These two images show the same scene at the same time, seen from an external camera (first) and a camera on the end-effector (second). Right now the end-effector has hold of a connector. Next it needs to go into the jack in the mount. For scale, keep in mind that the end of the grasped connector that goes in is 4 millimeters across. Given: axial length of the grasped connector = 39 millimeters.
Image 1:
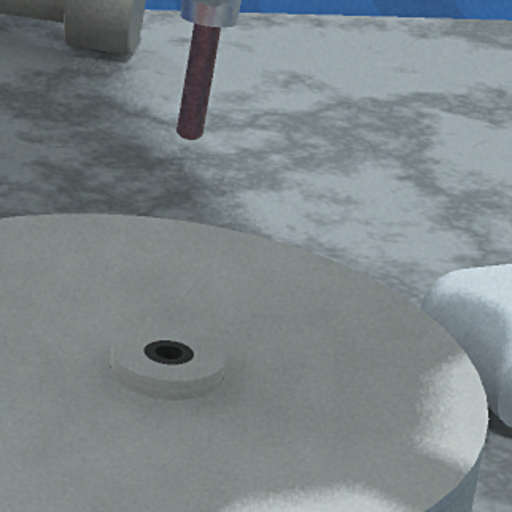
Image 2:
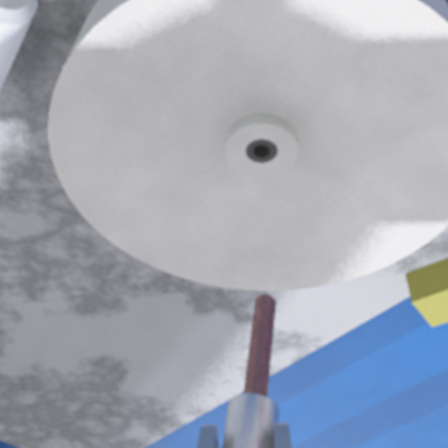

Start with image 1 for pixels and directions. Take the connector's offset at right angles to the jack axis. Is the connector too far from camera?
No

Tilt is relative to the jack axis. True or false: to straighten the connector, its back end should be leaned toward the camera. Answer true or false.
true

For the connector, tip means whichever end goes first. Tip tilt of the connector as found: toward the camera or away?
As found, the tip is tilted 6° toward the camera.

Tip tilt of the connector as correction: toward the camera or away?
As correction, the tip should be tilted 6° away from the camera.

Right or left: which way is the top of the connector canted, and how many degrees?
Right, 4 degrees

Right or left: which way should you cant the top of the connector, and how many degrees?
Left, 4 degrees

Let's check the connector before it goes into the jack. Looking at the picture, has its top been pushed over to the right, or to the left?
Right
